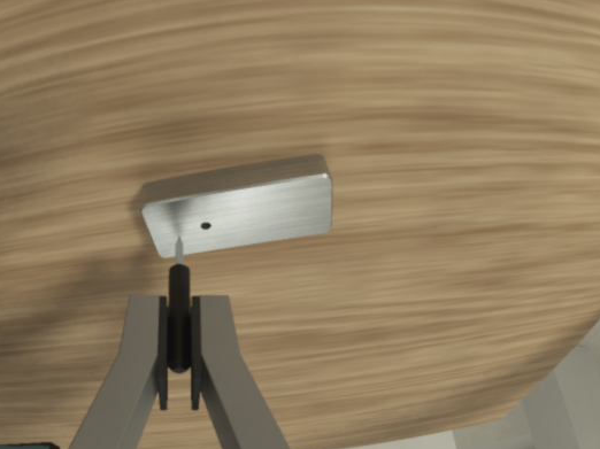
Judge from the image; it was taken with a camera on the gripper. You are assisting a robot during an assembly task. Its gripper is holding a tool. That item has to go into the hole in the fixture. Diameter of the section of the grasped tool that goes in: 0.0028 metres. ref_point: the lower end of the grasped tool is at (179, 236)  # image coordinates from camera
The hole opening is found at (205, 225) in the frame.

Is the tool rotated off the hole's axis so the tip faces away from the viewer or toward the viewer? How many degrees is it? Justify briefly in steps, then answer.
Tip at (179, 236)
50 mm back along its center line: (179, 357)
If it were straight, that would be at (182, 359)
The difference has a component of 1.7 px toward the viewer
At about 1.6 px/mm, that's 1.7 / 1.6 = 1.1 mm
Its back end leans asin(1.1 / 50) = 1° that way, so its tip points away from the viewer
Answer: Away, 1°
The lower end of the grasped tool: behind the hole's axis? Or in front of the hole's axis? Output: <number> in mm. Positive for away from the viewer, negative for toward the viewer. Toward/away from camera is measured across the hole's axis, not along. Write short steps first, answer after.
Tip at (179, 236), hole at (205, 225)
Gap along the axis ≈ 0.2 mm
Pushed straight in, it lands at (179, 235)
Its miss has a component of 8.7 px away from the viewer
Scale that way ≈ 1.94 px/mm
Offset = 8.7 / 1.94 = 4.5 mm
Answer: +4.5
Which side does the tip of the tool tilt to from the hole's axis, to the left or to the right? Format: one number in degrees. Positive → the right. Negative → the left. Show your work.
Tip at (179, 236)
50 mm back along its center line: (179, 357)
If it were straight, that would be at (182, 359)
The difference has a component of 3.2 px to the left
At about 3.36 px/mm, that's 3.2 / 3.36 = 1.0 mm
Its back end leans asin(1.0 / 50) = 1° that way, so its tip points to the right
Answer: +1
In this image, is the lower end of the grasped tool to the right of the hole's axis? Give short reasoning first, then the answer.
Tip at (179, 236), hole at (205, 225)
Gap along the axis ≈ 0.2 mm
Pushed straight in, it lands at (179, 235)
Its miss has a component of 27.0 px to the left
Scale that way ≈ 2.8 px/mm
Offset = 27.0 / 2.8 = 9.6 mm
Answer: No
